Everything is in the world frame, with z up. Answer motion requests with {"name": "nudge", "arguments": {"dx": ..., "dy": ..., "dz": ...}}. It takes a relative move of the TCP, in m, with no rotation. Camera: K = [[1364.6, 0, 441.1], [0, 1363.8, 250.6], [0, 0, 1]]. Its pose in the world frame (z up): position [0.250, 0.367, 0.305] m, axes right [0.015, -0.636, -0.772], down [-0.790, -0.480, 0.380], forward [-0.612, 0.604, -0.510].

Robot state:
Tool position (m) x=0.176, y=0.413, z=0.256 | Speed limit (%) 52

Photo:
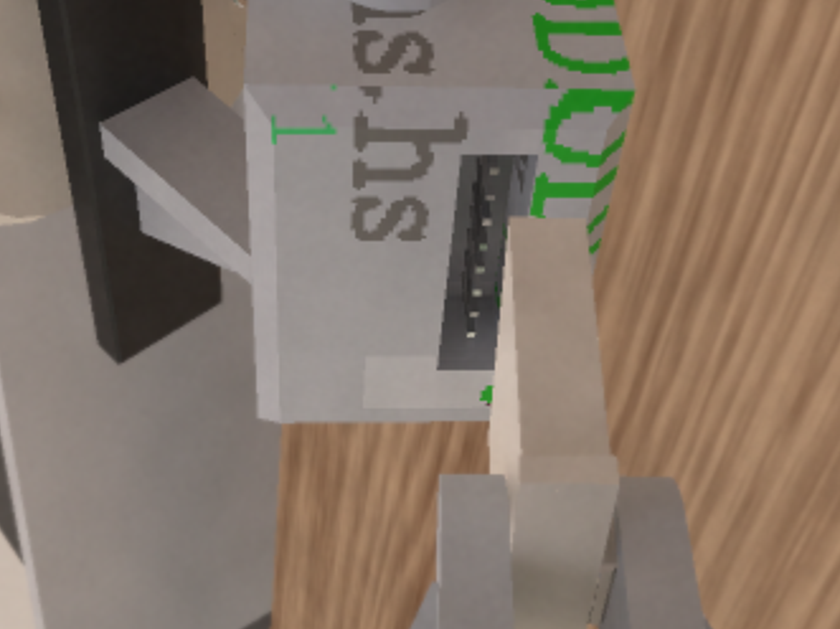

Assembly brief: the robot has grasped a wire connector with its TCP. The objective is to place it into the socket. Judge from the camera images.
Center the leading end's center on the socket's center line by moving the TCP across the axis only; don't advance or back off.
{"name": "nudge", "arguments": {"dx": -0.004, "dy": 0.002, "dz": 0.002}}

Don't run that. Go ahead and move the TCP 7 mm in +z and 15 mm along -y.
{"name": "nudge", "arguments": {"dx": 0.000, "dy": -0.015, "dz": 0.007}}
